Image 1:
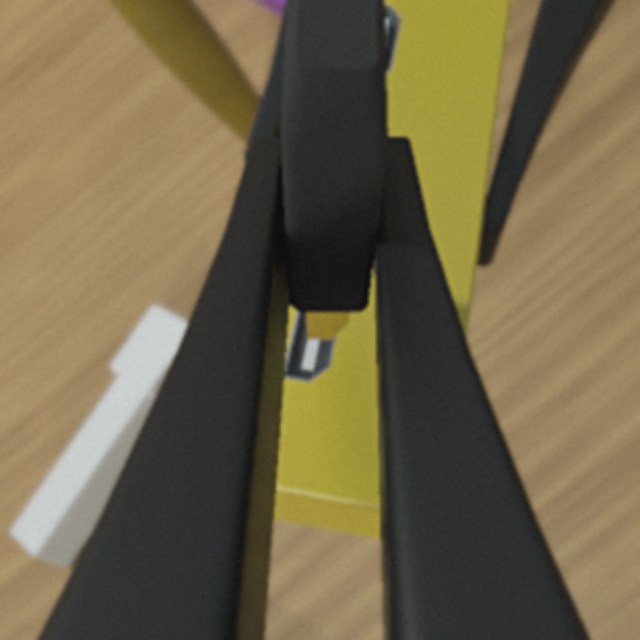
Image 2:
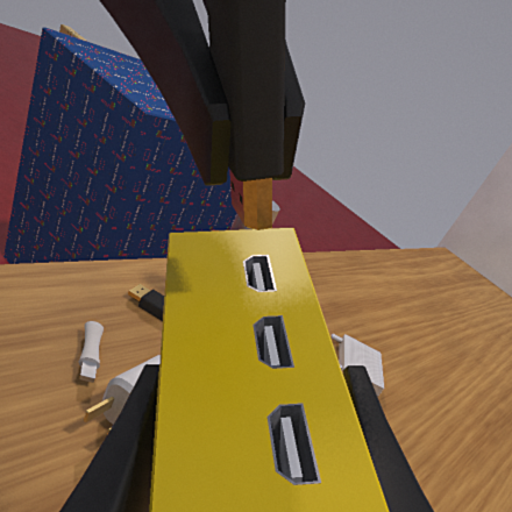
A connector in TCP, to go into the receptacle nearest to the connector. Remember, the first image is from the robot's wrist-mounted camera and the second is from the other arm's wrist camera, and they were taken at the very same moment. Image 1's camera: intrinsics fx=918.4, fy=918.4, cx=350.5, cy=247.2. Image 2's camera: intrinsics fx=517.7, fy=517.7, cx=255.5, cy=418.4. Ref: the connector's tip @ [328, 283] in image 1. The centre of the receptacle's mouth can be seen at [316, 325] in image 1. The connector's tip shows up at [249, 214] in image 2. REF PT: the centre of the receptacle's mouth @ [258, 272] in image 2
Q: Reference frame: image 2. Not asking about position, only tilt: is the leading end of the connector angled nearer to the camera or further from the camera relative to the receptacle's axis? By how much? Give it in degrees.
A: further, 1 degree
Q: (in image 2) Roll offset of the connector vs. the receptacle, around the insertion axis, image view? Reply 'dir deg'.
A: ccw 10
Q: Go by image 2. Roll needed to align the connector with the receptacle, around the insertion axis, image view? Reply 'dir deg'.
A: cw 10
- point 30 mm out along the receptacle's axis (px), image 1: [310, 194]
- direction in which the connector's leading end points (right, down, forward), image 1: [-0.04, 0.50, 0.86]
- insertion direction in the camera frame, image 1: [-0.01, 0.49, 0.87]
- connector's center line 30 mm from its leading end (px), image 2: [243, 8]
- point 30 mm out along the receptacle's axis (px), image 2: [258, 101]
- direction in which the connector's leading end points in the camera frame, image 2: [0.02, 0.70, 0.71]
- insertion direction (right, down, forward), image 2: [0.00, 0.72, 0.69]
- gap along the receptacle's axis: 11.9 mm
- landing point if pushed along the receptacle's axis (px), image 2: [250, 273]
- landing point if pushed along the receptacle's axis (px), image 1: [329, 327]
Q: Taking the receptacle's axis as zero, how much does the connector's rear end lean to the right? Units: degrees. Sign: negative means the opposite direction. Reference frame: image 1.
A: 1
